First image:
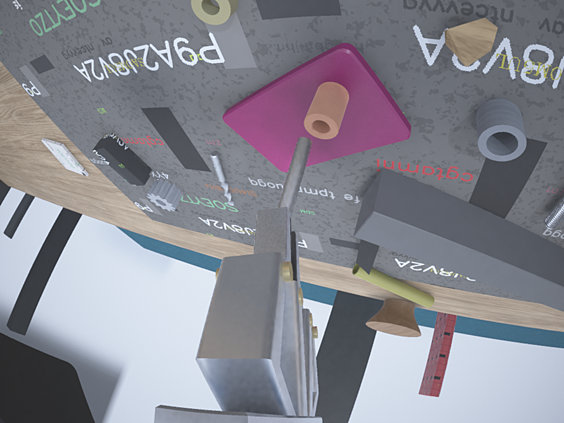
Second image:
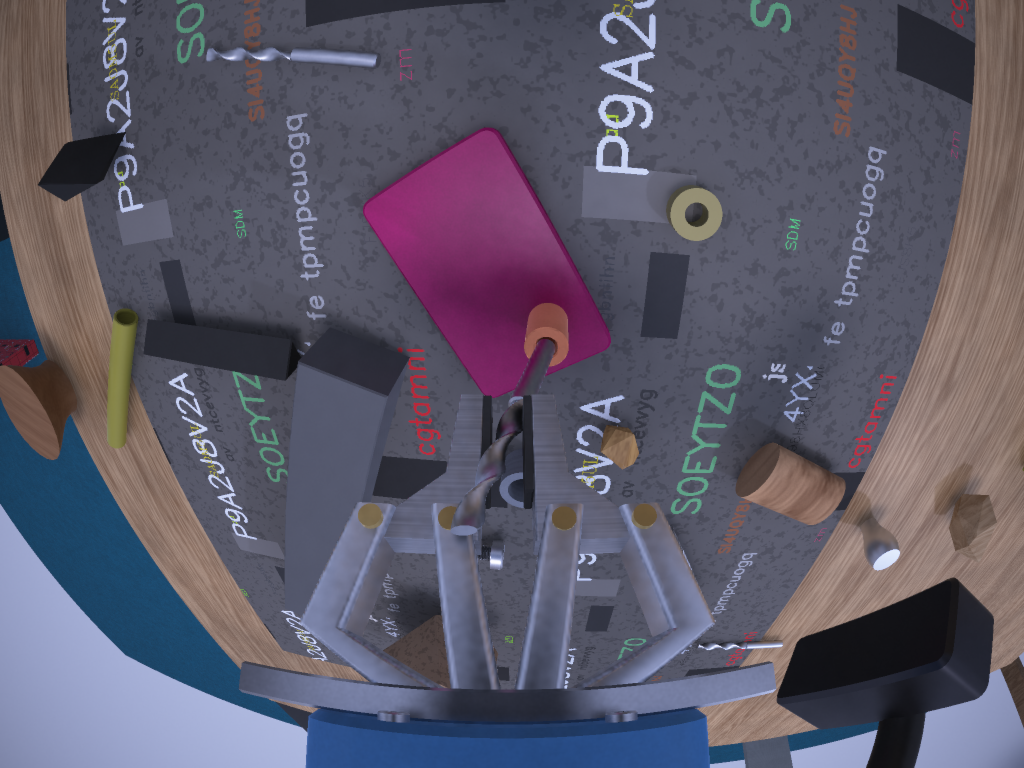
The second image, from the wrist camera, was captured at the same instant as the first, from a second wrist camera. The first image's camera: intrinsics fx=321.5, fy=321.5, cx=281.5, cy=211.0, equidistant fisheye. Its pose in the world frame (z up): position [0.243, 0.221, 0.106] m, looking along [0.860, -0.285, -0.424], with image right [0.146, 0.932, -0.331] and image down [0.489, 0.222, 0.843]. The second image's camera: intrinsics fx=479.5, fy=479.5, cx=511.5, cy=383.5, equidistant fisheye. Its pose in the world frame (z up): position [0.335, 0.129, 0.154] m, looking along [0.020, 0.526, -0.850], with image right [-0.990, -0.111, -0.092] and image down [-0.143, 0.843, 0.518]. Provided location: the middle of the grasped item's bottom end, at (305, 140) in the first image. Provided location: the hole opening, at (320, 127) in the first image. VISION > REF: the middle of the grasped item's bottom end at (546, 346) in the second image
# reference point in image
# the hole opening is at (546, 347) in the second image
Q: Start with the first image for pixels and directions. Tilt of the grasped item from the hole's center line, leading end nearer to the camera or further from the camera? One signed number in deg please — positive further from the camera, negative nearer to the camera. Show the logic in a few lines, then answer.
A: Leading end at (305, 140)
20 mm back along its center line: (290, 189)
If it were straight, that would be at (287, 184)
The difference has a component of 4.4 px further from the camera
At about 1.48 px/mm, that's 4.4 / 1.48 = 3.0 mm
Its rear end leans asin(3.0 / 20) = 9° that way, so its leading end points nearer to the camera
=> -9

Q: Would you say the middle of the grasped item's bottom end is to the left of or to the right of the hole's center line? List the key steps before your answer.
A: Leading end at (305, 140), hole at (320, 127)
Gap along the axis ≈ 7.0 mm
Pushed straight in, it lands at (310, 126)
Its miss has a component of 9.6 px to the left
Scale that way ≈ 2.68 px/mm
Offset = 9.6 / 2.68 = 3.6 mm
=> left

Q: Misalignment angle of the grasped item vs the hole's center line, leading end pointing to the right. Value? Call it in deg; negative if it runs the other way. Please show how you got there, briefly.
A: Leading end at (305, 140)
20 mm back along its center line: (290, 189)
If it were straight, that would be at (287, 184)
The difference has a component of 4.9 px to the right
At about 2.99 px/mm, that's 4.9 / 2.99 = 1.6 mm
Its rear end leans asin(1.6 / 20) = 5° that way, so its leading end points to the left
=> -5

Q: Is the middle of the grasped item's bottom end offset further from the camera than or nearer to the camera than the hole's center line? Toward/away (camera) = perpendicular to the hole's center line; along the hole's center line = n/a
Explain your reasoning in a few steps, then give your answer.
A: The first image: leading end at (305, 140), hole at (320, 127)
The second image: leading end at (546, 346), hole at (546, 347)
Let g be the gap along the axis, d the offset away from the first image's camera, and s the offset to the right in the first image
s ≈ -3.6 mm
In the first image it looks 6.3 mm out along the axis: 0.75 g + 0.66 d + 0.01 s = 6.3
In the second image it looks 0.0 mm across the axis (right is positive): -0.92 d - 0.39 s = 0.0
Solving: g = 7.1 mm, d = 1.5 mm
=> further
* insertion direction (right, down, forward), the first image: [0.33, -0.84, 0.42]
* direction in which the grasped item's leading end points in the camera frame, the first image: [0.27, -0.92, 0.28]
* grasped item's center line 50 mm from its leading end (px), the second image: (495, 460)
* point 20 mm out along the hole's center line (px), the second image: (544, 382)
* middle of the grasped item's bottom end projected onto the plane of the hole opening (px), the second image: (547, 336)
